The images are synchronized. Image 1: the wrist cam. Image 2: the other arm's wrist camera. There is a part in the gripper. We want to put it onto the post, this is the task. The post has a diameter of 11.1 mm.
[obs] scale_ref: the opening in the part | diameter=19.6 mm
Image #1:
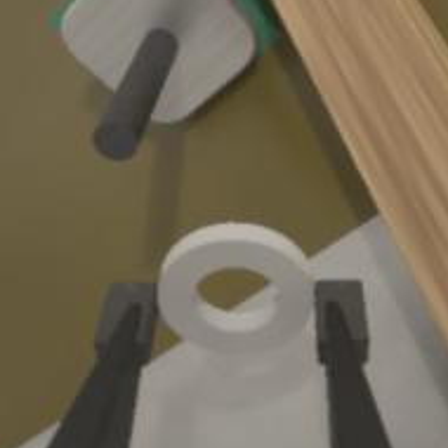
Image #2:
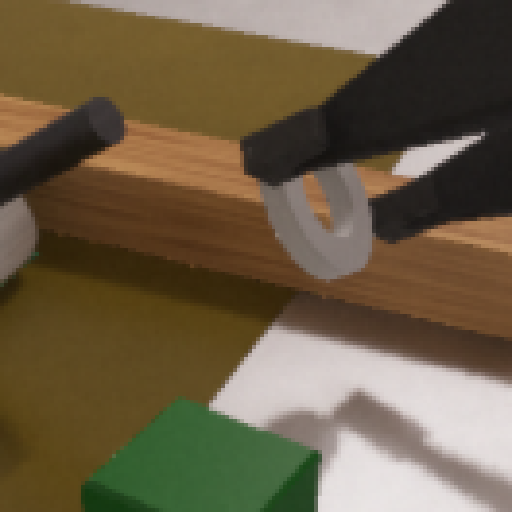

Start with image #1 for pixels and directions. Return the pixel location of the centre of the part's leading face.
[237, 282]
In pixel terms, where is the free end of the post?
[115, 142]
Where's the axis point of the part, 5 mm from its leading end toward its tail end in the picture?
[236, 297]
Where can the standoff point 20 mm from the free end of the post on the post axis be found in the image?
[92, 190]
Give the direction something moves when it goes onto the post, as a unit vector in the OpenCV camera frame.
[0.07, -0.58, 0.81]
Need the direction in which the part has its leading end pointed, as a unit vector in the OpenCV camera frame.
[0.00, -0.58, 0.82]
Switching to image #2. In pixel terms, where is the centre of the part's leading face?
[305, 203]
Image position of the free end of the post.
[107, 119]
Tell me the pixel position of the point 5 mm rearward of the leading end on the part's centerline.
[324, 194]
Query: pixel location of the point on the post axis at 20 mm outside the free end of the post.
[174, 82]
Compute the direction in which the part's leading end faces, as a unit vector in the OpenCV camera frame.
[-0.79, 0.36, 0.49]
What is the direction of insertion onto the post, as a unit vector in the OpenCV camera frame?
[-0.75, 0.37, 0.54]
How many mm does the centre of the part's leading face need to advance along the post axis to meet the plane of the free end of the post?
25.5 mm
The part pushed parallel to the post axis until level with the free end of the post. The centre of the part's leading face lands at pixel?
[216, 243]
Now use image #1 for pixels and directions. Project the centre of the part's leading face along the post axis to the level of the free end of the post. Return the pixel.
[249, 213]
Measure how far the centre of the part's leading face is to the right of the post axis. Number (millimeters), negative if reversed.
36.8
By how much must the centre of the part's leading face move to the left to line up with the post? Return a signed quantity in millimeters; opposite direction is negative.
36.8
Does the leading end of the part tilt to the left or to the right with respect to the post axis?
left
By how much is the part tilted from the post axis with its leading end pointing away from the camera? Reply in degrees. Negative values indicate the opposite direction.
2
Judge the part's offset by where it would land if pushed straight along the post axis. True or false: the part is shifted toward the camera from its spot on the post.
False
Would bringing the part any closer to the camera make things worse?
No
